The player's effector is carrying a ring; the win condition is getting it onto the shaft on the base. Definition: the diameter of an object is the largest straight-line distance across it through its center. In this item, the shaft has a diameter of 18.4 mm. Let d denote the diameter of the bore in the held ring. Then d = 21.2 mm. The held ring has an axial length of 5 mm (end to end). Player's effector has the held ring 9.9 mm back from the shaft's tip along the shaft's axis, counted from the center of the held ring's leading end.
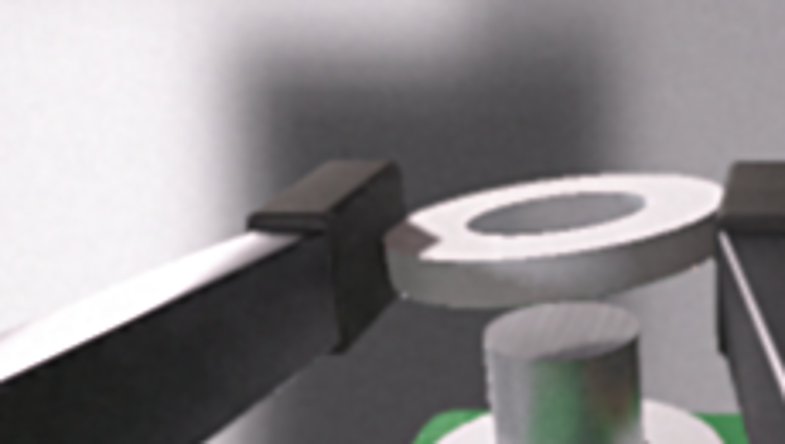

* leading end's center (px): (564, 255)
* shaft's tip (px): (562, 329)
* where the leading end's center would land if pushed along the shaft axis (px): (570, 333)
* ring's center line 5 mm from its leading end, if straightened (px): (561, 214)
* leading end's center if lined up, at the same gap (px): (557, 251)
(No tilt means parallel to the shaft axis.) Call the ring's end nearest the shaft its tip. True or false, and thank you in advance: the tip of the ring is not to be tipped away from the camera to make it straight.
False
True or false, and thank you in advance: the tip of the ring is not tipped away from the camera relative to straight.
True
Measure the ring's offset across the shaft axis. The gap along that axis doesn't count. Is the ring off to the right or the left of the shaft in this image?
The right
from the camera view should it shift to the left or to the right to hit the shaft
to the left
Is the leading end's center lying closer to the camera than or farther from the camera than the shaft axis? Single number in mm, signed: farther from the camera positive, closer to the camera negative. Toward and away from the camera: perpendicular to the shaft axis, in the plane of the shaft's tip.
-1.4
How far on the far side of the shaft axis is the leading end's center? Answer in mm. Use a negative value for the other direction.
-1.4
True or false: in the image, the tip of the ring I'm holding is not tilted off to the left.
True
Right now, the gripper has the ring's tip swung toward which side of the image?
Right
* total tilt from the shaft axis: 6 degrees
